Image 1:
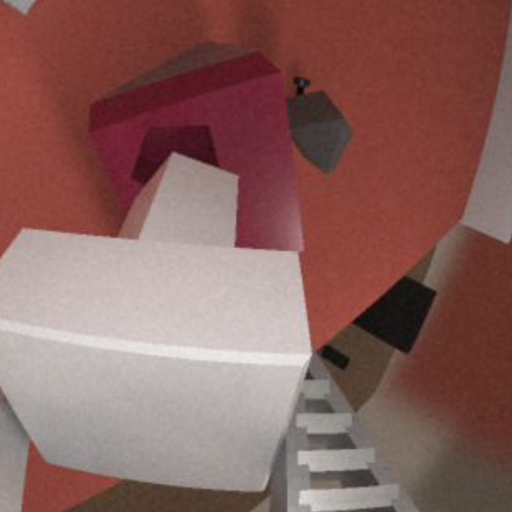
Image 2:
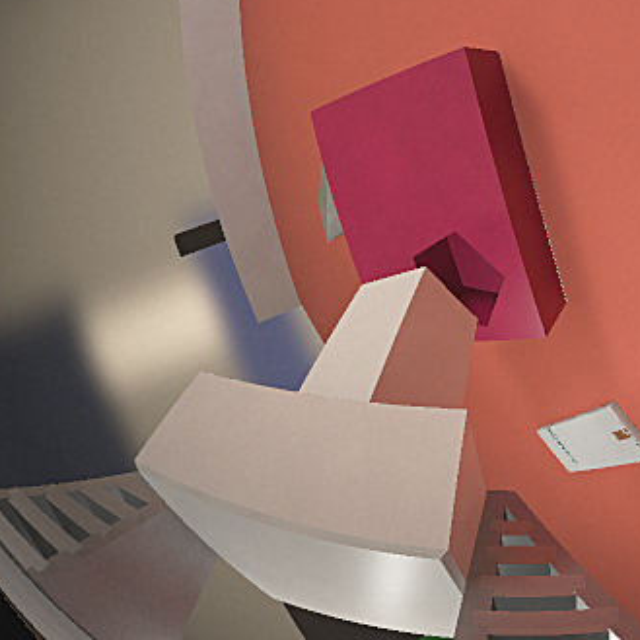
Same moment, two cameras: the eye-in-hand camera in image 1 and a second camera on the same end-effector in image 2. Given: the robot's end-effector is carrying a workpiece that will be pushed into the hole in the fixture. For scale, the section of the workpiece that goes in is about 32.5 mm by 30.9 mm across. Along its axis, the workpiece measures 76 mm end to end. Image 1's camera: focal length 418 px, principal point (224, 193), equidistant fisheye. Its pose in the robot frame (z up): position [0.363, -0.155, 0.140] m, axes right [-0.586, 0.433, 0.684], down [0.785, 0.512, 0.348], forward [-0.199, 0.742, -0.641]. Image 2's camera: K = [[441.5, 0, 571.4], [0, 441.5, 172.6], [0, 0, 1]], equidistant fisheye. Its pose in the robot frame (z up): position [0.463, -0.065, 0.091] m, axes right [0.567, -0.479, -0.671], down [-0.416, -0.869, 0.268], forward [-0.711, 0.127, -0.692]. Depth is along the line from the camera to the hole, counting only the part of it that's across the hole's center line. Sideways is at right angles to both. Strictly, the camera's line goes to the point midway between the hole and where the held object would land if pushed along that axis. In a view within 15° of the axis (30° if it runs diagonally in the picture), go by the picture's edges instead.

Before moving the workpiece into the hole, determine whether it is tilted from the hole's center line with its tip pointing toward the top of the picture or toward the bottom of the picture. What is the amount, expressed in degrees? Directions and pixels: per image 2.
up, 17°

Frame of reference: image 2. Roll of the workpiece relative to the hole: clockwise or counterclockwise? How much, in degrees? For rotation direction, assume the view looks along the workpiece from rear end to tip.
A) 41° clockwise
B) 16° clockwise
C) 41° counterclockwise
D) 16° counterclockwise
B

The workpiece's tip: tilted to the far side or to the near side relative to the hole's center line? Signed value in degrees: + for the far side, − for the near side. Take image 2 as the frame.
10

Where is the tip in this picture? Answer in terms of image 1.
(190, 202)

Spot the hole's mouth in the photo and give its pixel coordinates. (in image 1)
(177, 162)

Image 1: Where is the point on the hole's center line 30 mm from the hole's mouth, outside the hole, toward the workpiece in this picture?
(194, 215)

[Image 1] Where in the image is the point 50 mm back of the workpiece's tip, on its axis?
(161, 324)

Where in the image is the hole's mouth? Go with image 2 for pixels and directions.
(456, 282)

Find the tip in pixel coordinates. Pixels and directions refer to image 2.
(416, 317)

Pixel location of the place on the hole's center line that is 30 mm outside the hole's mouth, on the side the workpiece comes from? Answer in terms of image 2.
(403, 327)

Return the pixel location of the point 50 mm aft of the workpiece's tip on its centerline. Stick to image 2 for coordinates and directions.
(362, 468)

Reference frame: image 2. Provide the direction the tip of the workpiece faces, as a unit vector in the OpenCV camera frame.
[-0.07, -0.31, 0.95]

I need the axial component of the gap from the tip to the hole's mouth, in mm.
23.9 mm

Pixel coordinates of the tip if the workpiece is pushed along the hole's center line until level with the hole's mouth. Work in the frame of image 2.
(457, 282)

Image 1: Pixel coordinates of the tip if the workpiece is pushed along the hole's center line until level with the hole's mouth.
(176, 161)
